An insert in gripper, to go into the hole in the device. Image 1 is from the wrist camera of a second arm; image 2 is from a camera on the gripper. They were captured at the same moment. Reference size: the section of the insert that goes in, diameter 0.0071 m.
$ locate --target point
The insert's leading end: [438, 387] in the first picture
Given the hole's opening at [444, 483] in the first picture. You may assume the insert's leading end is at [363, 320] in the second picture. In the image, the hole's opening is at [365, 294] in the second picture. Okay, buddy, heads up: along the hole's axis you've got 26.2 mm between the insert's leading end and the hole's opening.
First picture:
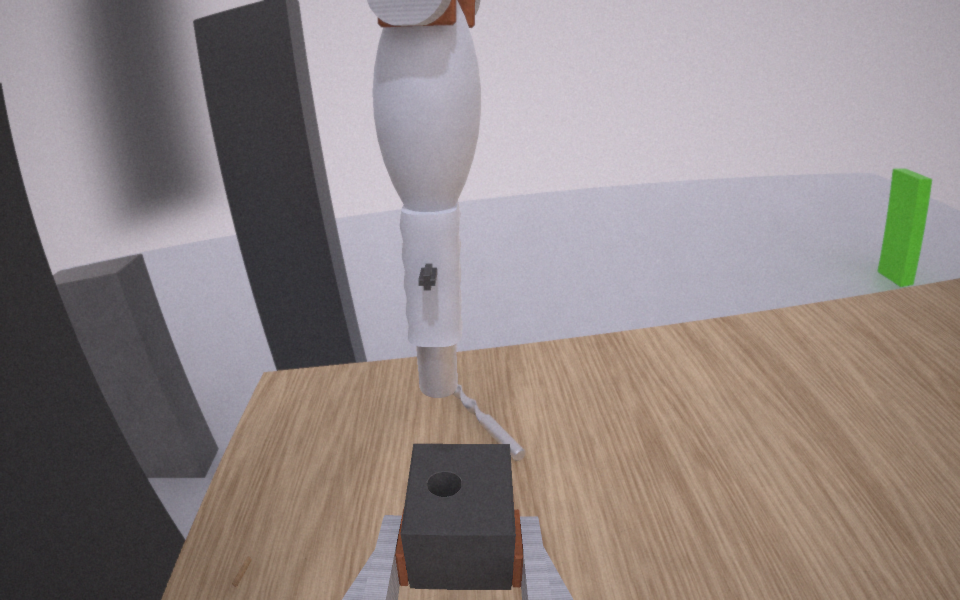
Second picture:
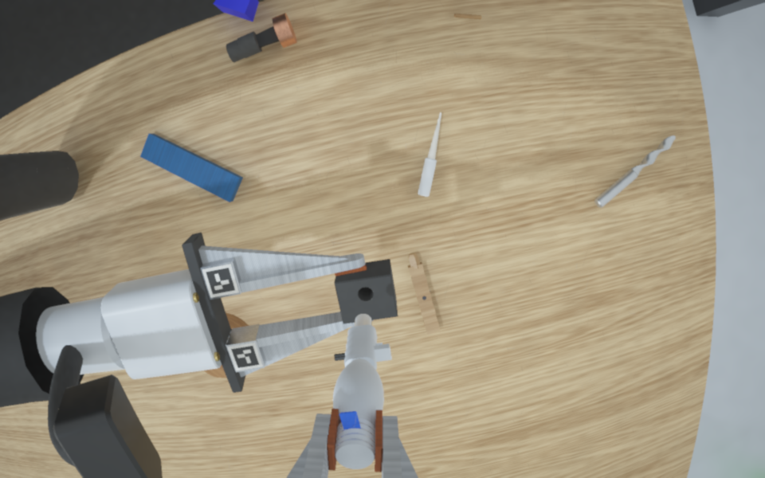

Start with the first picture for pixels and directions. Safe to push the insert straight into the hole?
Yes. It's lined up and straight, so push it straight in.
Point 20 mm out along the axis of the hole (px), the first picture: [440, 412]
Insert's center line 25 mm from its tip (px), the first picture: [432, 262]
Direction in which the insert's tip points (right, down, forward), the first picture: [0.00, 0.89, 0.45]
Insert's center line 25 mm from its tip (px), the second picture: [361, 352]
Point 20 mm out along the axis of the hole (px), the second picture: [364, 313]
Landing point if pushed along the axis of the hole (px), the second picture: [365, 294]
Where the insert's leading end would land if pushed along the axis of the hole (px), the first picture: [444, 484]
